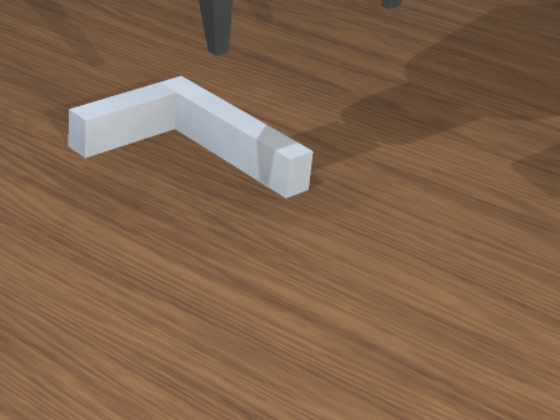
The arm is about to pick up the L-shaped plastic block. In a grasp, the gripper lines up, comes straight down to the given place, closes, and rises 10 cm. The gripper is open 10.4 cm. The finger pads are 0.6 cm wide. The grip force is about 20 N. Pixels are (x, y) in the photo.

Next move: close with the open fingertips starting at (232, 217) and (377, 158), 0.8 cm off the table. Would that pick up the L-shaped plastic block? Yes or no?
No
